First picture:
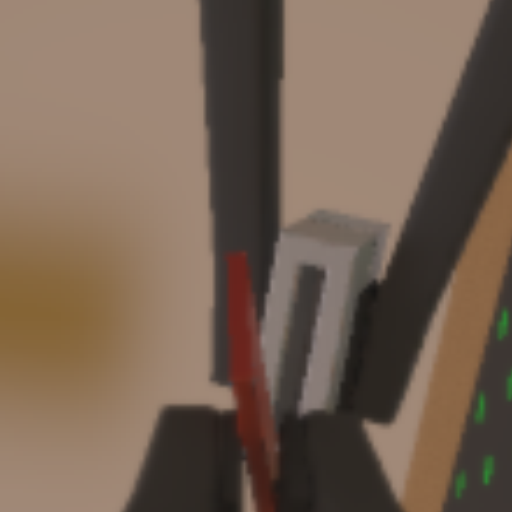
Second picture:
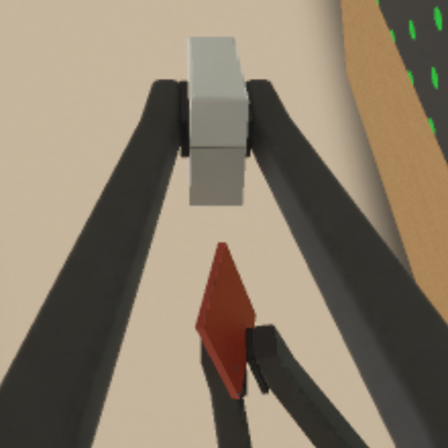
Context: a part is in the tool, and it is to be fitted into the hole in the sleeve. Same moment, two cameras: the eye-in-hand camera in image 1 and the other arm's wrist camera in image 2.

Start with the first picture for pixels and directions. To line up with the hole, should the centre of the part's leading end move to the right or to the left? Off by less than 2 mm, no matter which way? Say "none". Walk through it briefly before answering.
Leading end at x=252, y=349, hole at x=295, y=359
Gap along the axis ≈ 27.7 mm
Pushed straight in, it lands at x=307, y=305
Its miss has a component of 10.3 px to the right
Scale that way ≈ 7.31 px/mm
Offset = 10.3 / 7.31 = 1.4 mm
So: none

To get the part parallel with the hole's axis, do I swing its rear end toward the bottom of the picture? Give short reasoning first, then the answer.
Leading end at x=252, y=349
30 mm back along its center line: x=260, y=479
If it were straight, that would be at x=171, y=415
The difference has a component of 61.9 px toward the bottom of the picture
At about 9.92 px/mm, that's 61.9 / 9.92 = 6.2 mm
Its rear end leans asin(6.2 / 30) = 12° that way, so its leading end points toward the top of the picture
So: no

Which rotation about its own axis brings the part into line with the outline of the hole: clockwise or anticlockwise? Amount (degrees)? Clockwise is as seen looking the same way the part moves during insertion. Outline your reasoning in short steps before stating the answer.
Across its leading end, its midline runs from x=243, y=351 to x=261, y=348
Matched to the hole, that would run from x=243, y=348 to x=261, y=350
So it's rolled about 18° anticlockwise
So: clockwise, 18°

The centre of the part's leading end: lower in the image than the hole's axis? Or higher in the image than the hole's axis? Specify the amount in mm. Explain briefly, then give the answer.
Leading end at x=252, y=349, hole at x=295, y=359
Gap along the axis ≈ 27.7 mm
Pushed straight in, it lands at x=307, y=305
Its miss has a component of 54.0 px toward the top of the picture
Scale that way ≈ 7.38 px/mm
Offset = 54.0 / 7.38 = 7.3 mm
So: higher, 7.3 mm

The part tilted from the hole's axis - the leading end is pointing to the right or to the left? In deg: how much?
left, 16°

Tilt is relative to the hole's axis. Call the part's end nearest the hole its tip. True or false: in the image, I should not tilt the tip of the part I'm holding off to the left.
True

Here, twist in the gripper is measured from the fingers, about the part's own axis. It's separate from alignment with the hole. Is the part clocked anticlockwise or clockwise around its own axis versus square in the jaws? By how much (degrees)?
anticlockwise, 13°
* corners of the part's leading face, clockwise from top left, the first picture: x=226, y=253, x=245, y=250, x=276, y=438, x=259, y=441
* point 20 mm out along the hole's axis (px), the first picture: x=257, y=394
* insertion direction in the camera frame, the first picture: [0.28, -0.31, 0.91]
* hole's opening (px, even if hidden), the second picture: x=211, y=164
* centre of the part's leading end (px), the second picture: x=210, y=281
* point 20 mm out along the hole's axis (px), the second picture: x=209, y=235
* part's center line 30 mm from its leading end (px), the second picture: x=243, y=351
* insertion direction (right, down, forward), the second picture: [0.00, -0.88, -0.47]
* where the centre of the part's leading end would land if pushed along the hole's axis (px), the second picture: x=214, y=183

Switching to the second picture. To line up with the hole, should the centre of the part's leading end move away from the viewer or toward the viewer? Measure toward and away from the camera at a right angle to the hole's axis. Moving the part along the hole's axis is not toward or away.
away

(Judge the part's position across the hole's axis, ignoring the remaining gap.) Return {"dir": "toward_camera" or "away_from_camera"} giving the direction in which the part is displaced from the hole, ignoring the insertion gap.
{"dir": "toward_camera"}

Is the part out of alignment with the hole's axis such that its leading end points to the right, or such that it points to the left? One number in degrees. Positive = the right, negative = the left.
-18

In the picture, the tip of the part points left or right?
left

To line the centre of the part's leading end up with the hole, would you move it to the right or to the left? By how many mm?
left, 0.7 mm
